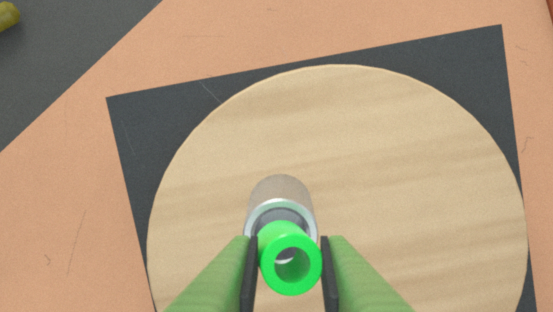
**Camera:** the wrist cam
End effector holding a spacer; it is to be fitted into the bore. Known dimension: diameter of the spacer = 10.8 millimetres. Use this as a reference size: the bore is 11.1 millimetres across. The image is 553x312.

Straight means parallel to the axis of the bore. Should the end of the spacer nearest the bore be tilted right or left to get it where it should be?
right
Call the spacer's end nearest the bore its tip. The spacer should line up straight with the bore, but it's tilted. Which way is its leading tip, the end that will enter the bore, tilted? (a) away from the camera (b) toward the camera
a
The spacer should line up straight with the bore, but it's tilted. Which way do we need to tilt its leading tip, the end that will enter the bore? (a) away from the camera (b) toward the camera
b
